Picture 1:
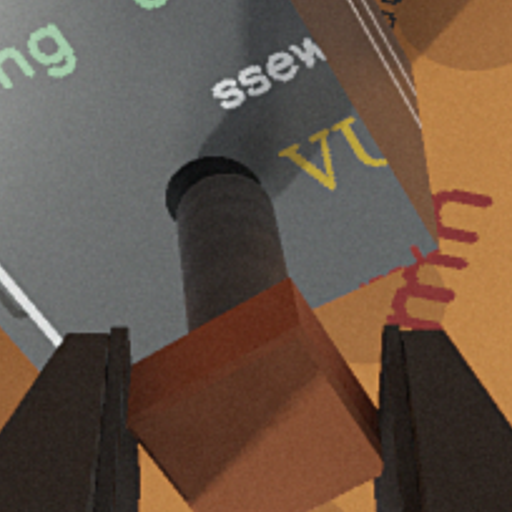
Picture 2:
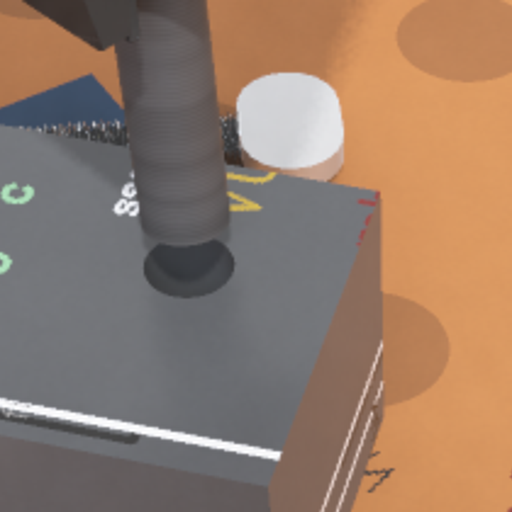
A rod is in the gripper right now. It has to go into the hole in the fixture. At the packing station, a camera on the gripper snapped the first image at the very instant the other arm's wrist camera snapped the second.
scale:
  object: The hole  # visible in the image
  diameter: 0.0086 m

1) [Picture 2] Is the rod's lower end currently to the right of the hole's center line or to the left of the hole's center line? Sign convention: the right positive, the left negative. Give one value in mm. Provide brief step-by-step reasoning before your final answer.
Tip at (185, 220), hole at (189, 265)
Gap along the axis ≈ 4.5 mm
Pushed straight in, it lands at (190, 255)
Its miss has a component of 2.3 px to the right
Scale that way ≈ 10.6 px/mm
Offset = 2.3 / 10.6 = 0.2 mm
Final answer: 0.2
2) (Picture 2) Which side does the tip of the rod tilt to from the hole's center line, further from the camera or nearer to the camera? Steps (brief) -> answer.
If it were straight, the rod would be seen about 48° from end-on
It's seen about 57° from end-on
Its back end leans 57 - 48 = 9° further from the camera, so its tip points nearer to the camera
Final answer: nearer
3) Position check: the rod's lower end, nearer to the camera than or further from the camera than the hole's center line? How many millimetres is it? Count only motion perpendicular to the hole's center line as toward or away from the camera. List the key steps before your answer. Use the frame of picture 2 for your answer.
Picture 2: tip at (185, 220), hole at (189, 265)
Picture 1: tip at (225, 219), hole at (214, 198)
Let g be the gap along the axis, d the offset away from picture 2's camera, and s the offset to the right in picture 2
s ≈ 0.2 mm
In picture 2 it looks 4.2 mm out along the axis: 0.73 g + 0.68 d = 4.2
In picture 1 it looks 1.7 mm out along the axis: 0.56 g - 0.67 d + 0.48 s = 1.7
Solving: g = 4.5 mm, d = 1.4 mm
Final answer: 1.4 mm further
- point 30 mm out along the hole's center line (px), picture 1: (209, 431)
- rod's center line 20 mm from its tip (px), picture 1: (245, 344)
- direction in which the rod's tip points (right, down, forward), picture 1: [-0.09, -0.60, 0.80]
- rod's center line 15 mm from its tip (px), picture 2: (167, 76)
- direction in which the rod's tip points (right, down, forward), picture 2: [0.01, 0.70, 0.72]
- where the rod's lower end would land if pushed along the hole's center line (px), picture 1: (226, 189)
